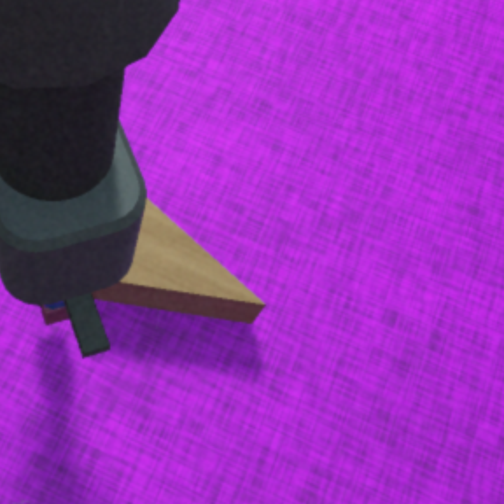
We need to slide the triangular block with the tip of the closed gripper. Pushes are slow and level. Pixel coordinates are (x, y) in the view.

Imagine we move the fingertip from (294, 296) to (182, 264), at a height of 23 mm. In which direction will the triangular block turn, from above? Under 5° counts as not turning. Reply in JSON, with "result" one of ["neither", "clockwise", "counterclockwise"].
{"result": "clockwise"}
